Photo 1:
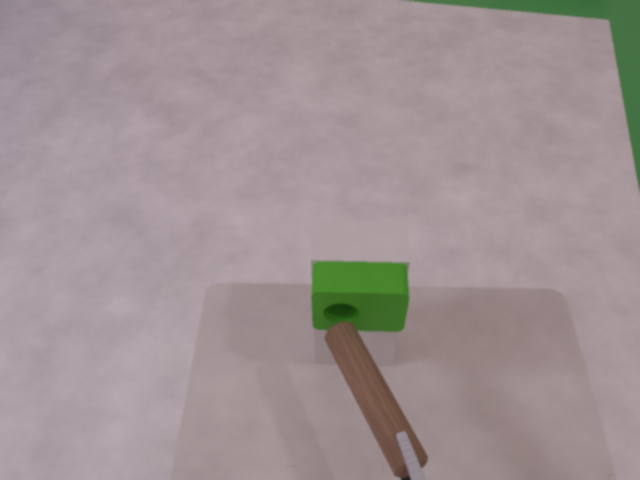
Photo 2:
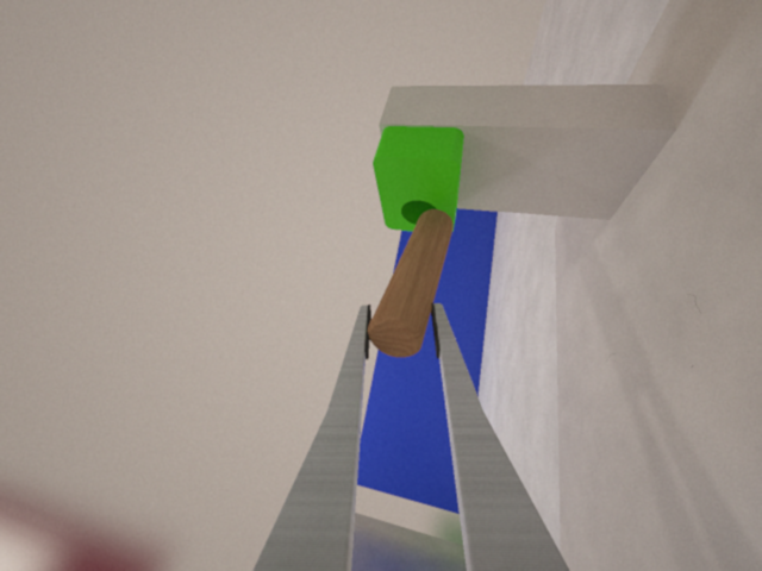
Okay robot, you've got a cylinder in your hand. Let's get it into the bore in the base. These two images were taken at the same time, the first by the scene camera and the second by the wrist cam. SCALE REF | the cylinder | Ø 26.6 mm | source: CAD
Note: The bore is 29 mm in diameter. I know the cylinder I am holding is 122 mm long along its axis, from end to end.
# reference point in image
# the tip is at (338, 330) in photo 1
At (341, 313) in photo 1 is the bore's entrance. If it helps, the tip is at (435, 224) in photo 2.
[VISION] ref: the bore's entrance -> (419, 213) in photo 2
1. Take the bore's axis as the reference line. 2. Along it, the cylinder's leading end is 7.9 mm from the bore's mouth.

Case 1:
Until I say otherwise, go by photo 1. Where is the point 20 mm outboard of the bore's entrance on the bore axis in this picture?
(340, 335)
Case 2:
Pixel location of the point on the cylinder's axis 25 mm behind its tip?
(351, 355)
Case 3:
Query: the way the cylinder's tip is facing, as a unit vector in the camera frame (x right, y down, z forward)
[-0.40, -0.68, 0.61]
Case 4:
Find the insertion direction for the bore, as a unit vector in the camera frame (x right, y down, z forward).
[0.04, -0.77, 0.64]
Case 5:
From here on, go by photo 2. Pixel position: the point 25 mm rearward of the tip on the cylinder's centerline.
(429, 240)
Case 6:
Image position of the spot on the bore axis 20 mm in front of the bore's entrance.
(415, 234)
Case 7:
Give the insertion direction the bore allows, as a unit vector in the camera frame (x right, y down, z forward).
[0.22, -0.87, 0.43]
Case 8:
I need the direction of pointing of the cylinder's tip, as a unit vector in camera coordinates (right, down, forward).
[0.29, -0.58, 0.76]
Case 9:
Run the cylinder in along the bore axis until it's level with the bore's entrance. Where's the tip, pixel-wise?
(437, 216)
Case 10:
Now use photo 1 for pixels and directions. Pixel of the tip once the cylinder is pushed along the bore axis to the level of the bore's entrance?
(338, 322)
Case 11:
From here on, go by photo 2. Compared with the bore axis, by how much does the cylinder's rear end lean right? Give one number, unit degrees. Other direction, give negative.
-5
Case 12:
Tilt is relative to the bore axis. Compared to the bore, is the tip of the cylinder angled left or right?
Right.
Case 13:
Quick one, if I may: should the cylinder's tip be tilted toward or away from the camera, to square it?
Toward
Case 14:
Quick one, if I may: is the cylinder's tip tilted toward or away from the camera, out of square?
Away
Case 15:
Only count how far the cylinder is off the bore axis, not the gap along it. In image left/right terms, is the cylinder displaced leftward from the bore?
No
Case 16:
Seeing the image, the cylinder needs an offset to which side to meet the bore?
The left
